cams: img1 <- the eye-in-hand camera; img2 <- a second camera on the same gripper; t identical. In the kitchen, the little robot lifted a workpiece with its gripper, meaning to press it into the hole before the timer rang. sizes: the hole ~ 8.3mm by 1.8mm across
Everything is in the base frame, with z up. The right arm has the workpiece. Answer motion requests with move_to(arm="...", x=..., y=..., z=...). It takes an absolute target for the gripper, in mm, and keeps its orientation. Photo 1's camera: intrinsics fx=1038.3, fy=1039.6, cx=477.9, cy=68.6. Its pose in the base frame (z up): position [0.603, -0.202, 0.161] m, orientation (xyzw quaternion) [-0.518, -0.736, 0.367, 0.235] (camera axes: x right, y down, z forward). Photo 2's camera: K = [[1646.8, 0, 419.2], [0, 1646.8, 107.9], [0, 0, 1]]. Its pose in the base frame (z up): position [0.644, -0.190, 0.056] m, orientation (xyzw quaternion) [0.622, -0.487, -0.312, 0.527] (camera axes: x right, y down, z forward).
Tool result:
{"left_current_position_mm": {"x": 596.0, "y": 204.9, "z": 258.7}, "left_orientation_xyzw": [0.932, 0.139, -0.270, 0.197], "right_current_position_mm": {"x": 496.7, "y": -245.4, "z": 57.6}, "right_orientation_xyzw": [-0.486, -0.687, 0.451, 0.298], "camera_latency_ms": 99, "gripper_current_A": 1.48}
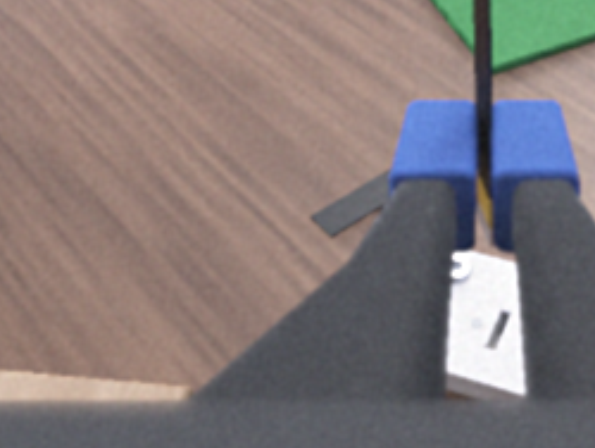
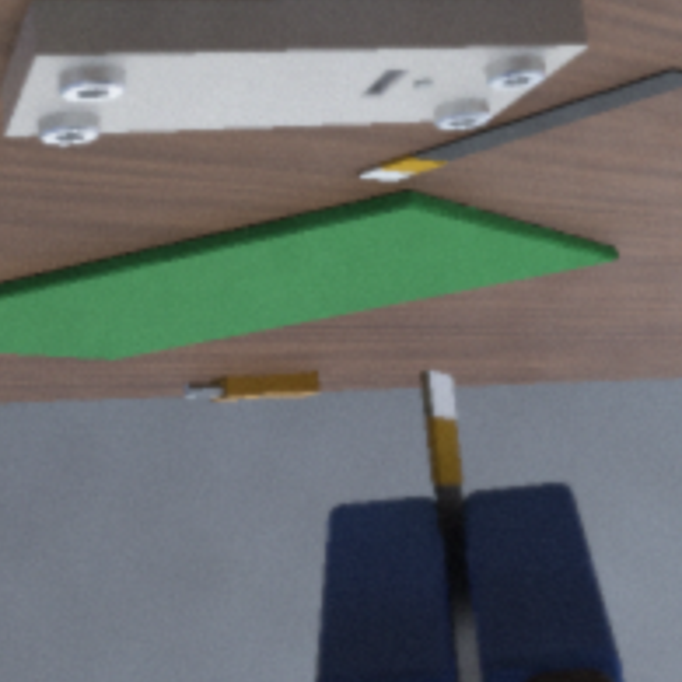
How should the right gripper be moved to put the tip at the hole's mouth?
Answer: move_to(arm="right", x=493.1, y=-245.3, z=28.5)
